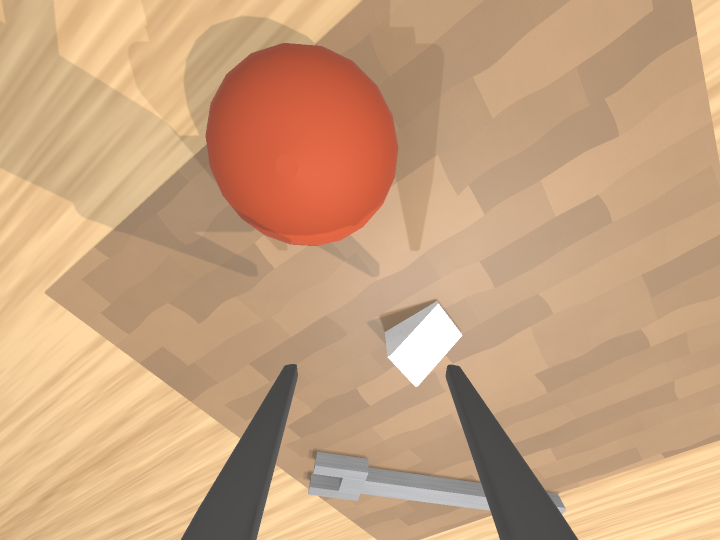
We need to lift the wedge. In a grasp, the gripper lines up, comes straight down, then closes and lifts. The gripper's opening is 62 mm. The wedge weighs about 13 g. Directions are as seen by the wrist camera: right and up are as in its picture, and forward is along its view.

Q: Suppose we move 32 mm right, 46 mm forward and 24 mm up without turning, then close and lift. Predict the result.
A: The fingers miss it, and close on air.

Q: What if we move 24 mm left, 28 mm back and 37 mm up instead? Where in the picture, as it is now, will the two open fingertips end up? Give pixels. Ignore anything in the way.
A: (205, 286) and (397, 286)

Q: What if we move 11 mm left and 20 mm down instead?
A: (271, 417) and (420, 418)

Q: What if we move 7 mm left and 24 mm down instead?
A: (280, 428) and (428, 429)

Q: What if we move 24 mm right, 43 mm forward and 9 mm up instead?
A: (357, 328) and (467, 328)
